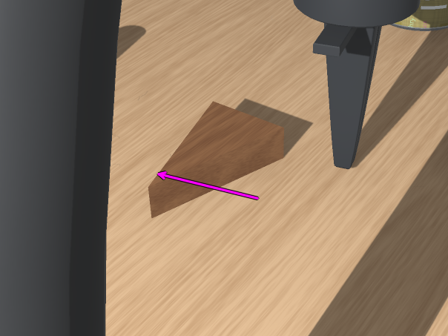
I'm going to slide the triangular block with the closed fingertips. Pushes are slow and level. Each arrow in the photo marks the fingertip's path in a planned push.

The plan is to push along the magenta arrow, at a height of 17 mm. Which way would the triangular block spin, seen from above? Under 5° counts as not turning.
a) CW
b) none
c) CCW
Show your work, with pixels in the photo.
The push goes from (257, 198) to (158, 174).
In the photo, it goes mostly left.
The center of mass is at (217, 151). Projected to the push's height, it's at (217, 145).
The push's line passes below the center of mass.
Pushing left, below the center of mass, turns it clockwise.
Answer: a
